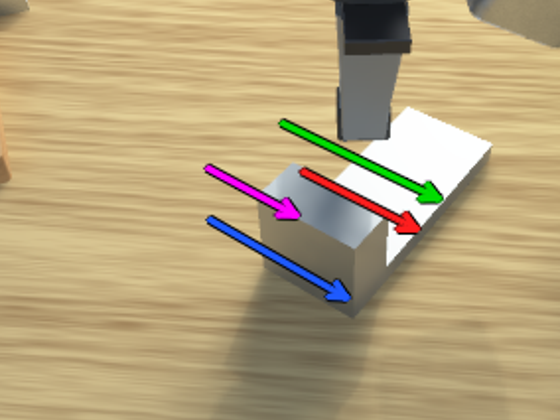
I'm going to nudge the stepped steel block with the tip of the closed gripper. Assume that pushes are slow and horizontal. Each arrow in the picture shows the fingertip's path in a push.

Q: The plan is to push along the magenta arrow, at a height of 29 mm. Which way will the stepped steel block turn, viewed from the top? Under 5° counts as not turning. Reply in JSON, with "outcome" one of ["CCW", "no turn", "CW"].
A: {"outcome": "CCW"}
